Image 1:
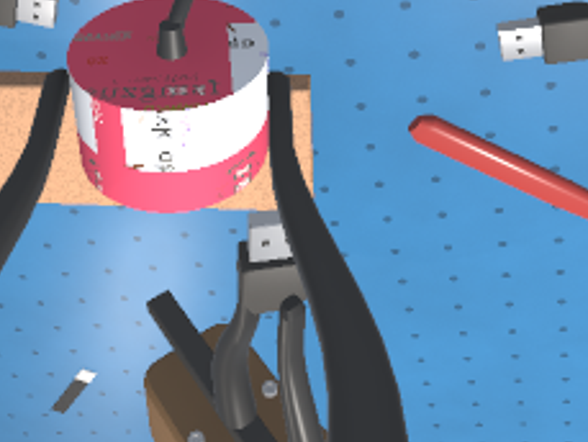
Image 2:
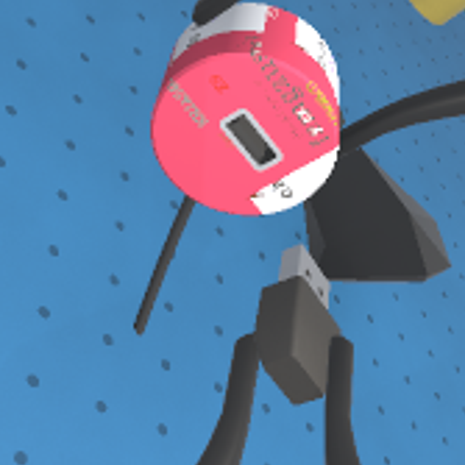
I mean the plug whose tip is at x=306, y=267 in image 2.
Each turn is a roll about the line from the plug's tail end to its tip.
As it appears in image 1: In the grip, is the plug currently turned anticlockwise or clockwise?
Clockwise
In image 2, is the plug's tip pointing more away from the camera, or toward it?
Away
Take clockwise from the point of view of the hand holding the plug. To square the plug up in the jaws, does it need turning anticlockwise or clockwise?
Clockwise
